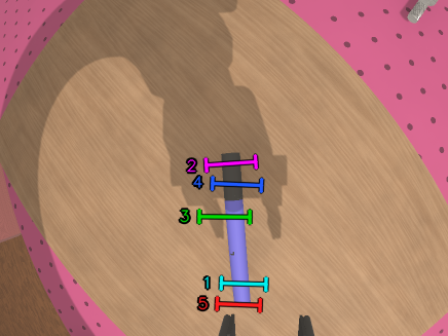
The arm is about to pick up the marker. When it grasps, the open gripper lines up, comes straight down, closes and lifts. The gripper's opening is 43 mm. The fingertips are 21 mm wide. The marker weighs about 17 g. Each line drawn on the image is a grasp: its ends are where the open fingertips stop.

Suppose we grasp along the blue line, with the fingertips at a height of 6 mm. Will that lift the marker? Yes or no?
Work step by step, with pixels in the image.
Open fingertips: [212, 183] and [261, 185]
Way in: clear.
The fingers overlap it by 11 mm from their tips.
Width at the pads: 17 mm
Once gripped, the pads press on it head-on.
Weight: about 17 g
Center of mass: [236, 232], 43 mm horizontally from the middle of where it's gripped
The pads can hold that.
Answer: Yes
